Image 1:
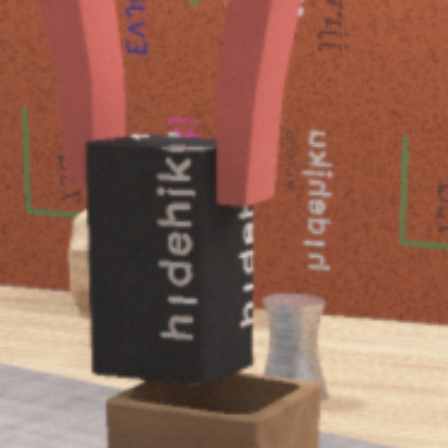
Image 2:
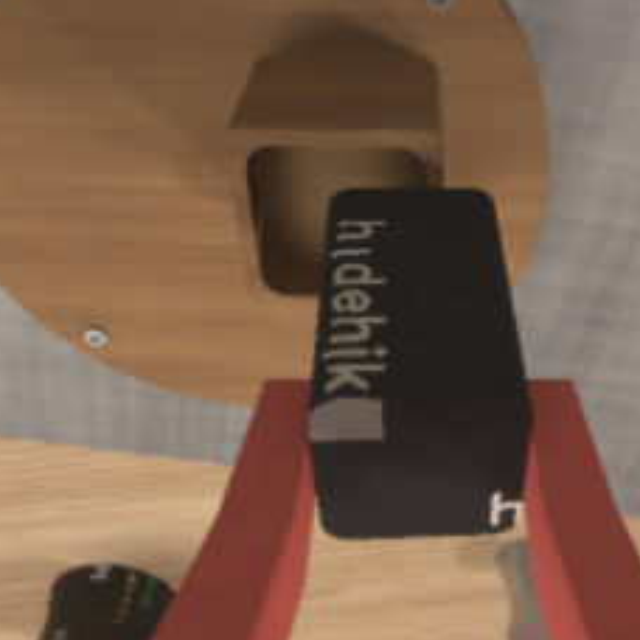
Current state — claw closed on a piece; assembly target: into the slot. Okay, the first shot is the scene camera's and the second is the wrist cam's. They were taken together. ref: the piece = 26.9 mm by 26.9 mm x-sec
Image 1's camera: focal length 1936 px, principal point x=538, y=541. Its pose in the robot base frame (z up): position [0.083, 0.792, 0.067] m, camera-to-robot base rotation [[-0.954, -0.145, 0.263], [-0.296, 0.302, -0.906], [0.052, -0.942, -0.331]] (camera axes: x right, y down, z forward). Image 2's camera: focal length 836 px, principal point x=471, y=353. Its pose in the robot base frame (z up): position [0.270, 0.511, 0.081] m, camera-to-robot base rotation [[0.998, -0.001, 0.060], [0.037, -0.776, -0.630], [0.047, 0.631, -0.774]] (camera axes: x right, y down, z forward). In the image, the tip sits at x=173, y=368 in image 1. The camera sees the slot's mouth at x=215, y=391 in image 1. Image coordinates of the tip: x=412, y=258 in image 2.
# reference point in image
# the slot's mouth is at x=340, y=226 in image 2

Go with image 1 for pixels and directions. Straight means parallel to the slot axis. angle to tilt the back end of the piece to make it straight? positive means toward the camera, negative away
+3°

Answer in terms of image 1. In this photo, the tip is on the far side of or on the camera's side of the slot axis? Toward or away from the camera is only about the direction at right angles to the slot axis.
Far side

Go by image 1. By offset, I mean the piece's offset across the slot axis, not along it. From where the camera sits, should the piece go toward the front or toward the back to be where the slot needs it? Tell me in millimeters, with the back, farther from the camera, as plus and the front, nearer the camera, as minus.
-9.6 mm

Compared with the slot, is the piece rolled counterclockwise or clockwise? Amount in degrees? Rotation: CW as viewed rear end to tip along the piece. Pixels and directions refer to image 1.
0°

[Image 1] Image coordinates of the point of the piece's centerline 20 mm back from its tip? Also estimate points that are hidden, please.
x=172, y=274

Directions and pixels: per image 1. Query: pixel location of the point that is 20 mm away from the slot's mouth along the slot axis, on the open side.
x=215, y=296

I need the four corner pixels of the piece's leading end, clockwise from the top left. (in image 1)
x=84, y=374, x=147, y=352, x=259, y=363, x=202, y=386

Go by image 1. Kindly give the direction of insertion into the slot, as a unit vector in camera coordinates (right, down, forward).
[-0.05, 0.94, 0.33]

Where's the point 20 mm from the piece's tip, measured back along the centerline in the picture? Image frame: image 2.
x=415, y=335

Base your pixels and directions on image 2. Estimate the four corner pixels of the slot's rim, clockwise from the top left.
x=241, y=144, x=426, y=147, x=425, y=296, x=263, y=296

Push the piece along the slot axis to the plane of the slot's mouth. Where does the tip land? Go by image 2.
x=412, y=250

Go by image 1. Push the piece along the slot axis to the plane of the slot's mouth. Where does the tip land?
x=174, y=379

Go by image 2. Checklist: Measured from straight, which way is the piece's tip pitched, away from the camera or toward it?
The tip is pitched 3° toward the camera.

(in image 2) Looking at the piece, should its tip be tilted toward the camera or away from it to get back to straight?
away
